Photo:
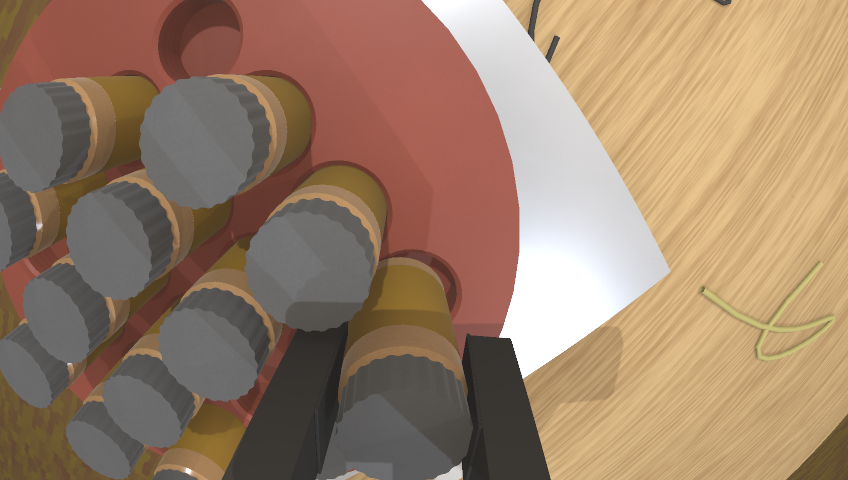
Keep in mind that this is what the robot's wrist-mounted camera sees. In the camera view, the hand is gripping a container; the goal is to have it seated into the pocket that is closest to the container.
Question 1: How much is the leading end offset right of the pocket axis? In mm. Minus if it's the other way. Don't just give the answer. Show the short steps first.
Leading end at (399, 296), pocket at (411, 296)
Gap along the axis ≈ 2.6 mm
Pushed straight in, it lands at (399, 293)
Its miss has a component of 12.1 px left
Scale that way ≈ 2.87 px/mm
Offset = 12.1 / 2.87 = 4.2 mm
Answer: -4.2
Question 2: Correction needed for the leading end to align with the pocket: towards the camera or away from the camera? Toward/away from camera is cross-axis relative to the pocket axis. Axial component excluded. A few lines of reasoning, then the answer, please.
Leading end at (399, 296), pocket at (411, 296)
Gap along the axis ≈ 2.6 mm
Pushed straight in, it lands at (399, 293)
Its miss has a component of 2.9 px towards the camera
Scale that way ≈ 2.57 px/mm
Offset = 2.9 / 2.57 = 1.1 mm
Answer: Away
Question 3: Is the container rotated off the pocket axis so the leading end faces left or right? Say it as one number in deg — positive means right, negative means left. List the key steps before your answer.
Leading end at (399, 296)
50 mm back along its center line: (402, 388)
If it were straight, that would be at (396, 387)
The difference has a component of 6.1 px right
At about 4.11 px/mm, that's 6.1 / 4.11 = 1.5 mm
Its back end leans asin(1.5 / 50) = 2° that way, so its leading end points left
Answer: -2
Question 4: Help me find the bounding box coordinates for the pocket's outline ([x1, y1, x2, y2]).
[366, 254, 457, 335]
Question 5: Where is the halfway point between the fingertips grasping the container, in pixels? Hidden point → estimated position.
(404, 357)
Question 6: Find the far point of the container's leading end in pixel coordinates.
(399, 330)
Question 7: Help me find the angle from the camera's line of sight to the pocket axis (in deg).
26
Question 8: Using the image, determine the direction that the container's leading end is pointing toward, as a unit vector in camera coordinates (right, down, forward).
[-0.06, -0.33, 0.94]
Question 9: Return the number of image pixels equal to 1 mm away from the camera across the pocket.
2.6
